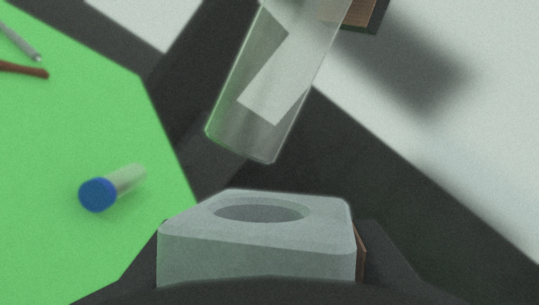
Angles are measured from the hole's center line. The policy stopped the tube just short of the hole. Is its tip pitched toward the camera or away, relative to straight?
Its tip is pitched away from the camera.

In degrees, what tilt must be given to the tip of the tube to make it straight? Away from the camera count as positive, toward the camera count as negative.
-4°

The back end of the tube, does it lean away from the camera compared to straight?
No

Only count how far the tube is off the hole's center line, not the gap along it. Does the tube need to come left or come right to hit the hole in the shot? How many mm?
Right, 6.2 mm

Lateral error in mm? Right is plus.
-6.2 mm

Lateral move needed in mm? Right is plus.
6.2 mm

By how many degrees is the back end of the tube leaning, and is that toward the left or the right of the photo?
23°, toward the right.

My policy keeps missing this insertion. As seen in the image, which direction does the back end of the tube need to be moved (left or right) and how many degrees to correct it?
Left, 23 degrees

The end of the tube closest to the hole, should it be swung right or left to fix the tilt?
It should be swung right.

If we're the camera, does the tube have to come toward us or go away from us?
toward us
